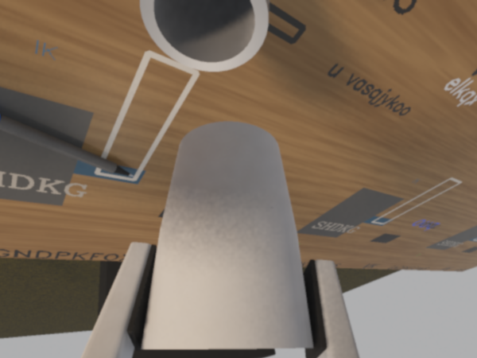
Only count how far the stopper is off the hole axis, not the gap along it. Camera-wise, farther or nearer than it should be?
Farther

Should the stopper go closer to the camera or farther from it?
Closer

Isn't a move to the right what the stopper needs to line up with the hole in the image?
No

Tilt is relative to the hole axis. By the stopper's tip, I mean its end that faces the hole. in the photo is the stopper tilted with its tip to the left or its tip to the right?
left

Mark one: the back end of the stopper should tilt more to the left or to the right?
left

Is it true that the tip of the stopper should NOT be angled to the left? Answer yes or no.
yes
